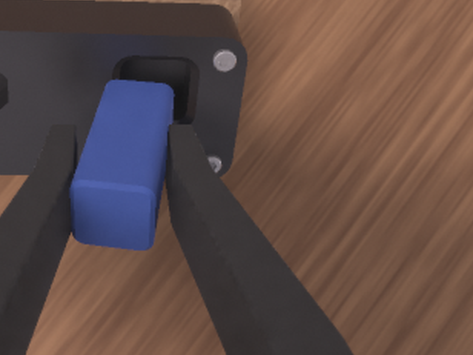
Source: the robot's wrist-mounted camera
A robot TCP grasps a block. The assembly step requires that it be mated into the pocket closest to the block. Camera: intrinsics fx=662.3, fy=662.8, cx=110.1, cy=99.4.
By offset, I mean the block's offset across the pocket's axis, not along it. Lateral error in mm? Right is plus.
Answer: -3.9 mm

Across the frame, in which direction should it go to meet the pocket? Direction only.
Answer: right

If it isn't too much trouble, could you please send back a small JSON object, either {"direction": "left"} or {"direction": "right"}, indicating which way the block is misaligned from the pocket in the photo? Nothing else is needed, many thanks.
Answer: {"direction": "left"}

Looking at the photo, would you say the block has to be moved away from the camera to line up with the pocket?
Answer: No

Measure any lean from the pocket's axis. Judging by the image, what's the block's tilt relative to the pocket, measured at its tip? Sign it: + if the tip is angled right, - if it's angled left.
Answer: 10°

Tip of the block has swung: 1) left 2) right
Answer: 2

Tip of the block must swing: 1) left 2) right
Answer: 1
